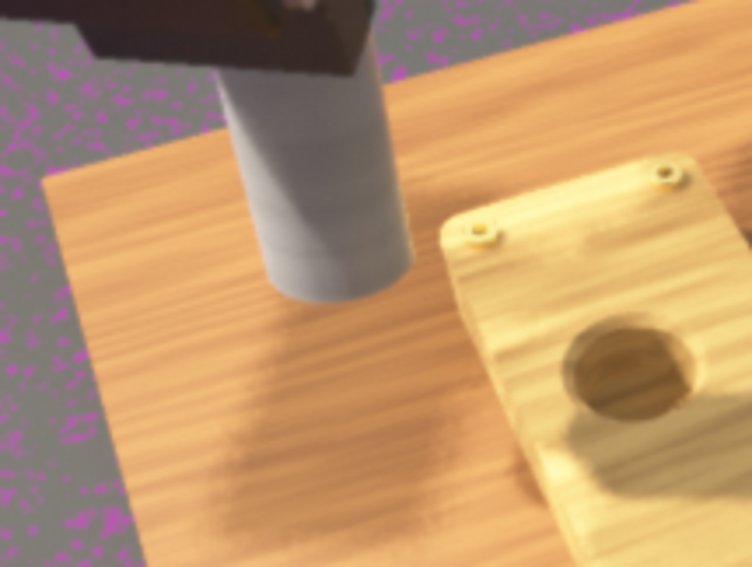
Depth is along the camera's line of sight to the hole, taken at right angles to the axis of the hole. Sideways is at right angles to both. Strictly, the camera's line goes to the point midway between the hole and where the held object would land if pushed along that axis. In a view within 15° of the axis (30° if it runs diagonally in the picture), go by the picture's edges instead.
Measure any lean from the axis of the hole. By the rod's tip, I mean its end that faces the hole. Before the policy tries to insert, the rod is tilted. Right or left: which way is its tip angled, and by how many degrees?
Left, 4 degrees
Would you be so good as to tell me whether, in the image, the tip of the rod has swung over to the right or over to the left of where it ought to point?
It has swung 4° over to the left.
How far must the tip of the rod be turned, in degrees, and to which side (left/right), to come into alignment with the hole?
4 degrees, right
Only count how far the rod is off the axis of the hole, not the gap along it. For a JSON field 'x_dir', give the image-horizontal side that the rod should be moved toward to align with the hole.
right
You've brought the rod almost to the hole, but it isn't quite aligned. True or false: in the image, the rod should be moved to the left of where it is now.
False
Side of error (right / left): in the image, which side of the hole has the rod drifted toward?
Left
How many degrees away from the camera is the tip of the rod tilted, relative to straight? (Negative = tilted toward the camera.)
-12°
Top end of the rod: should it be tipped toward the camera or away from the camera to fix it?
toward
